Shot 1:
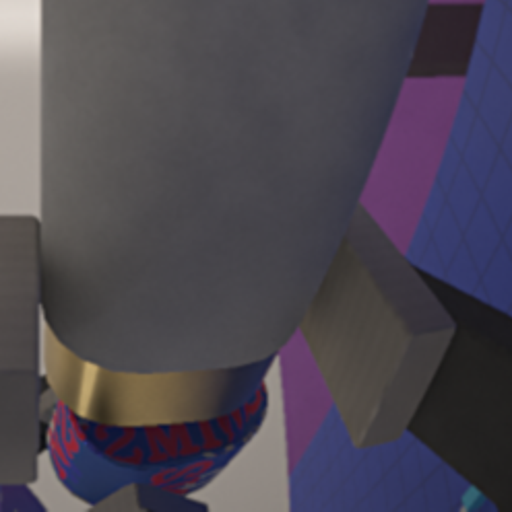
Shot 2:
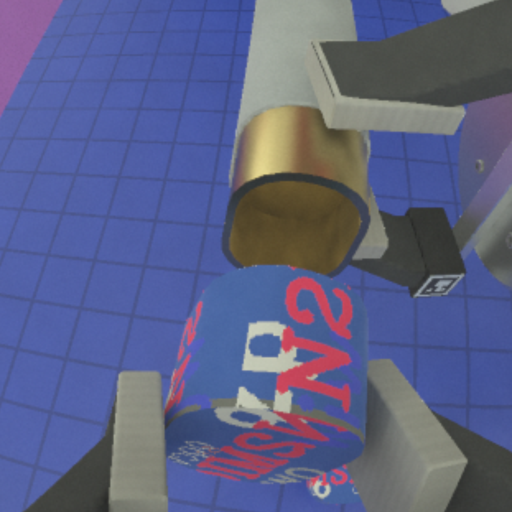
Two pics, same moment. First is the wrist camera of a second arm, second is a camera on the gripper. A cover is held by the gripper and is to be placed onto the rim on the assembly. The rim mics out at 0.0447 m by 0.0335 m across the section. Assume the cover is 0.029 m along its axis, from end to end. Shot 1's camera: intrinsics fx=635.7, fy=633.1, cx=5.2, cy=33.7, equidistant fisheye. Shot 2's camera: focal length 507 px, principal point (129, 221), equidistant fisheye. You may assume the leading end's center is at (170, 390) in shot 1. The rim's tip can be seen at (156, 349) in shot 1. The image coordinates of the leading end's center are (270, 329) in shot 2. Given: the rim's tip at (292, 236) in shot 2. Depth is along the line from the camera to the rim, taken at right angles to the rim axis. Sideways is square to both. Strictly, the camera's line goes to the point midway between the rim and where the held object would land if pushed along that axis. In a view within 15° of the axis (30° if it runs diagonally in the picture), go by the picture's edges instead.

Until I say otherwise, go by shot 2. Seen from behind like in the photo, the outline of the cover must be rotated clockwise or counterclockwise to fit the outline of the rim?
counterclockwise
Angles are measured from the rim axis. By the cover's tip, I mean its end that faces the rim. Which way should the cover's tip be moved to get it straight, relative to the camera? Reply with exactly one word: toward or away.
toward
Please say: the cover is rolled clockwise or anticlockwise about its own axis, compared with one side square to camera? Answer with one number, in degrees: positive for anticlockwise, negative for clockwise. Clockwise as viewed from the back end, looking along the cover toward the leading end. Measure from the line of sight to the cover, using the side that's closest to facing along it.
-20
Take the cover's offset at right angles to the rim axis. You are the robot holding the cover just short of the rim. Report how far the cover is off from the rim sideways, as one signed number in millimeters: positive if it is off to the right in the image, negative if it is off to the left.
-2.6 mm
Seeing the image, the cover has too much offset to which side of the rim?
The left
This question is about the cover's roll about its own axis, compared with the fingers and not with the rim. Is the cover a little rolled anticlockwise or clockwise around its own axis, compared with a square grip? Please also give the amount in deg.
clockwise, 12°
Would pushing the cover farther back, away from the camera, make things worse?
Yes
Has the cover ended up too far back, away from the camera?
Yes
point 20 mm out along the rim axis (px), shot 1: (143, 394)
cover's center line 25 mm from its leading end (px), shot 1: (143, 434)
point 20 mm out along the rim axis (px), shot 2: (284, 310)
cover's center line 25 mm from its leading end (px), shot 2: (255, 433)
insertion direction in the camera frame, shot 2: [0.25, -0.79, 0.56]
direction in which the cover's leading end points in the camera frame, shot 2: [0.26, -0.72, 0.64]
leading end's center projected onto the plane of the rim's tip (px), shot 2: (280, 250)
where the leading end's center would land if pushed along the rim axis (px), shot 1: (187, 340)
